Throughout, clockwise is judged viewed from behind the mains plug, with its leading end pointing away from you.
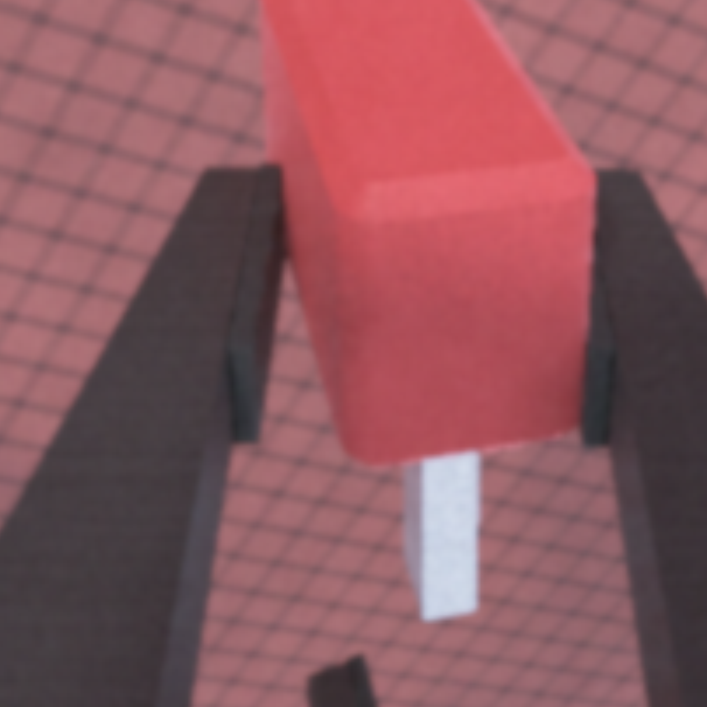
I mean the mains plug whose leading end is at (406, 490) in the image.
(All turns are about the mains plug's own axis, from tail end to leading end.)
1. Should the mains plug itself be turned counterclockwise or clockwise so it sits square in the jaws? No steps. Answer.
Clockwise
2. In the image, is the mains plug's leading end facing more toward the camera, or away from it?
Away
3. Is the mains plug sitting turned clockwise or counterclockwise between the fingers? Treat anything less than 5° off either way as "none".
Counterclockwise
